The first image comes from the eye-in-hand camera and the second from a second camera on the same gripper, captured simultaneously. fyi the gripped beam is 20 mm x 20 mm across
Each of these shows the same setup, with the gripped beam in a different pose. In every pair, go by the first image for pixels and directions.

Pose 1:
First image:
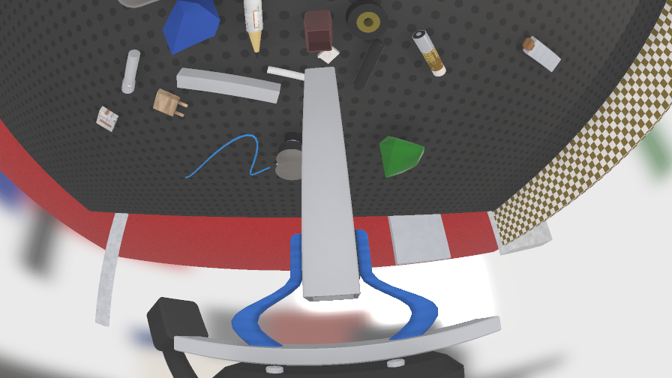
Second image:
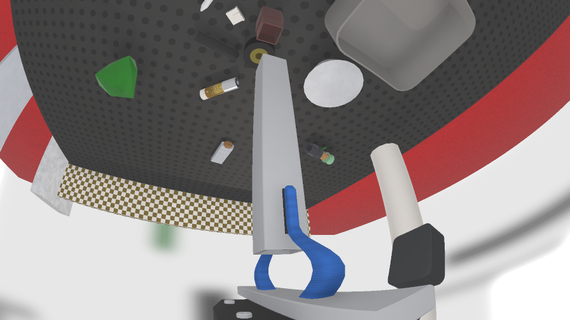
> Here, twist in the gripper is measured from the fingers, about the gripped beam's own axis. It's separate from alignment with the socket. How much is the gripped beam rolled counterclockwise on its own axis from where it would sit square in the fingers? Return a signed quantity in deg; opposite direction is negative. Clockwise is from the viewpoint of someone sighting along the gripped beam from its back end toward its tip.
0
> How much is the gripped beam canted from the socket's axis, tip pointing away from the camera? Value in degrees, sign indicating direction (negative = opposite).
0
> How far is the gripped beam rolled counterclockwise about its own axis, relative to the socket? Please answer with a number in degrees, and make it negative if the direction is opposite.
0

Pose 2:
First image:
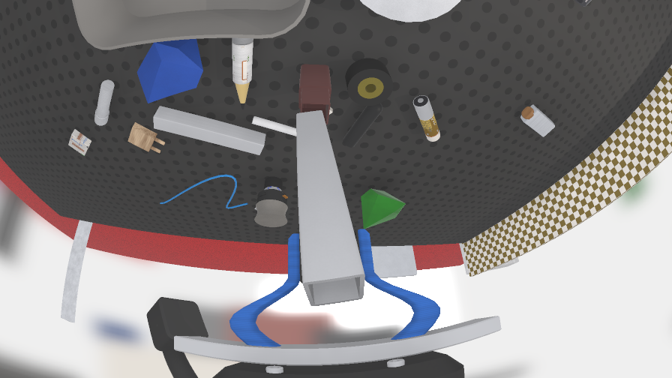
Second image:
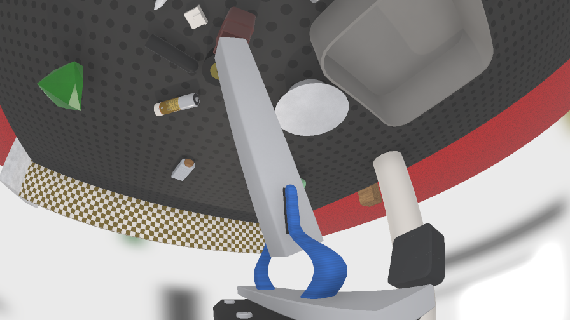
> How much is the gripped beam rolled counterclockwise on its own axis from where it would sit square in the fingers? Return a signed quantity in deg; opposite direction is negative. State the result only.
1
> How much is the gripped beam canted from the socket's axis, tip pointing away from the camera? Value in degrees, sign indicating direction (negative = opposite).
19
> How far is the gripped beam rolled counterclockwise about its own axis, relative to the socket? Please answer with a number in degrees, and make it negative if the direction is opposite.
8

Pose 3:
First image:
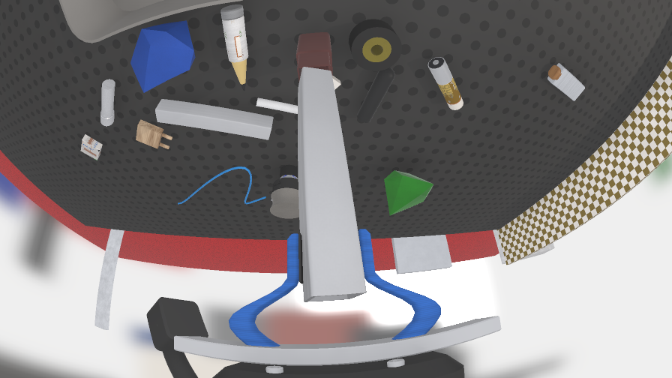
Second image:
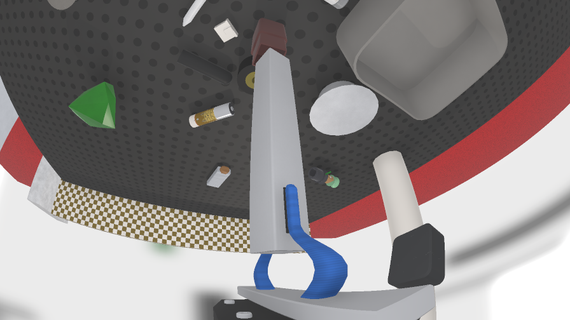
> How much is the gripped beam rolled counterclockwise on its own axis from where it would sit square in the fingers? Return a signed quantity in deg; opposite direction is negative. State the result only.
-17
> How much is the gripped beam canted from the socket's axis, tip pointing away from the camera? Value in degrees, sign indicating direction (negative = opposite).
0
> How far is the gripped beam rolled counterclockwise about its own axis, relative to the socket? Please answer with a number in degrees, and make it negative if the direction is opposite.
-17

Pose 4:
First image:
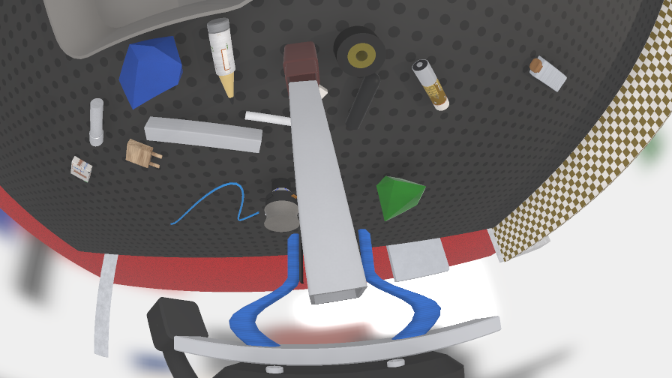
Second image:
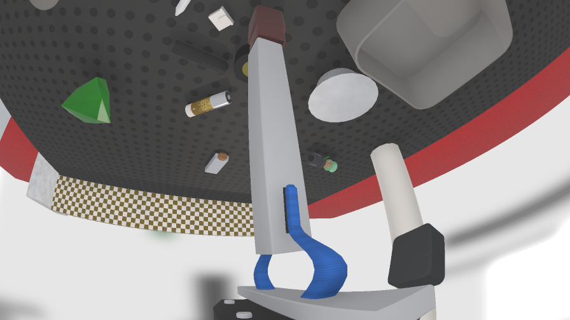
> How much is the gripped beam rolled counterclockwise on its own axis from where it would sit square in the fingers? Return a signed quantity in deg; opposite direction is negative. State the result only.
-5
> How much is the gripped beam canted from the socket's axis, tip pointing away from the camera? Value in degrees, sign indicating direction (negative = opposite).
2
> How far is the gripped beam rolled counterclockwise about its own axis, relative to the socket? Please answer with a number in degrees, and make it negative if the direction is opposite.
-5

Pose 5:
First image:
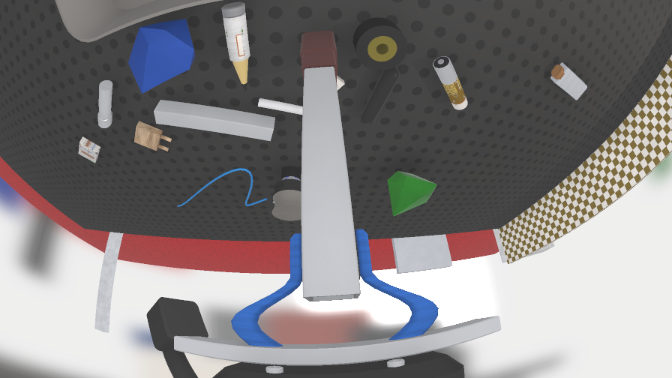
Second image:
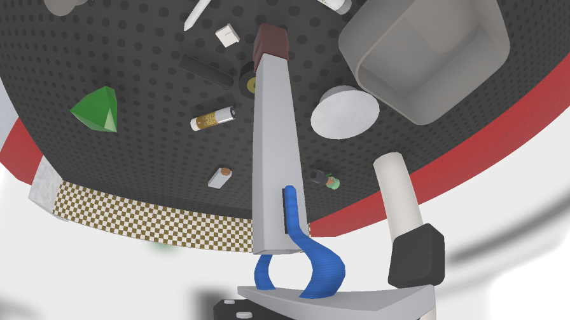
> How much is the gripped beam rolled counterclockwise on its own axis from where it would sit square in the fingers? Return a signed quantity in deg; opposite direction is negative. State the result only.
0
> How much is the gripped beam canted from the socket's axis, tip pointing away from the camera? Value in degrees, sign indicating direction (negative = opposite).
0
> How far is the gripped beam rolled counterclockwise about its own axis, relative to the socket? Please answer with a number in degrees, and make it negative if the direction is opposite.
0

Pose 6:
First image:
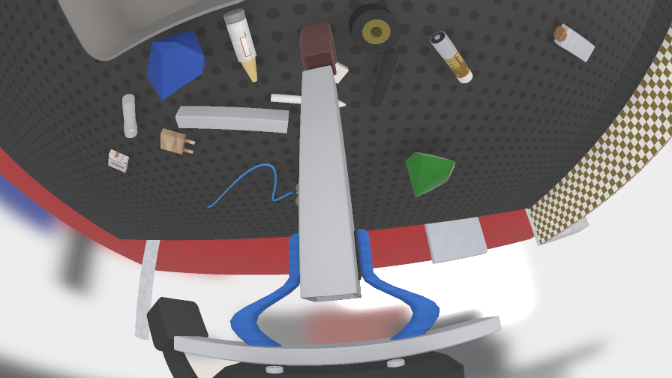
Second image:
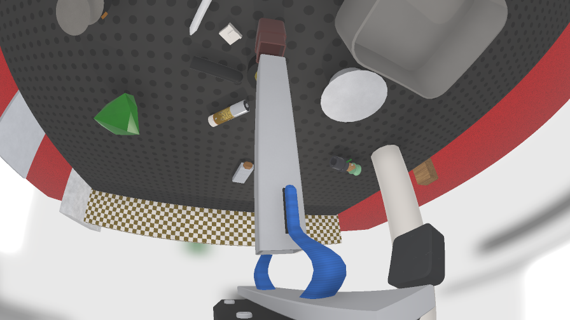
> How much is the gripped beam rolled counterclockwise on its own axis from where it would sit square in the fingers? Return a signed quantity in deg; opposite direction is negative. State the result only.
9
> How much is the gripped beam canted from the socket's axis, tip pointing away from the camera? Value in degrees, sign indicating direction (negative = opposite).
0
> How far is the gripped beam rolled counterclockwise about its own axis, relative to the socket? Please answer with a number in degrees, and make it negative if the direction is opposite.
0
